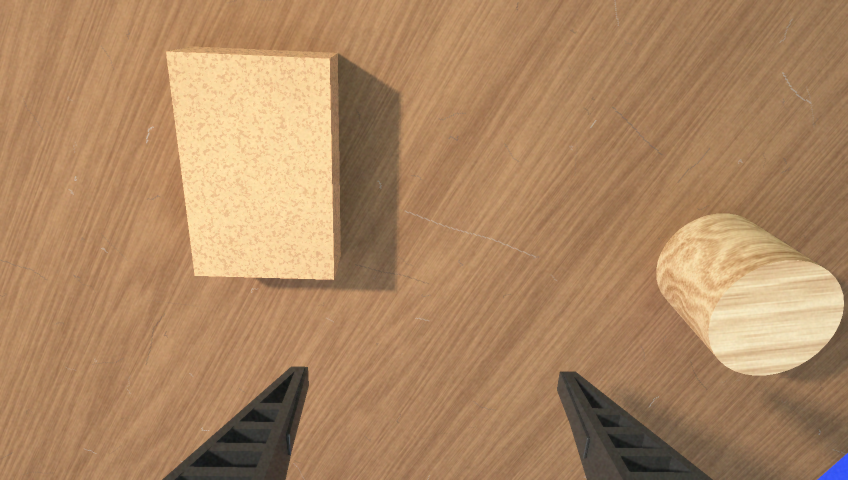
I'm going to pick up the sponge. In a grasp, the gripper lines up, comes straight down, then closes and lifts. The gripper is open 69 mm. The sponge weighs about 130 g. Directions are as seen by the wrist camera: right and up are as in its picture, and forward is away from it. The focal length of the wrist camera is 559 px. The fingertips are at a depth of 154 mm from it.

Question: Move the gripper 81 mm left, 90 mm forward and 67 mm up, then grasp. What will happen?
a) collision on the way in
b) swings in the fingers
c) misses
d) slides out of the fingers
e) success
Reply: a
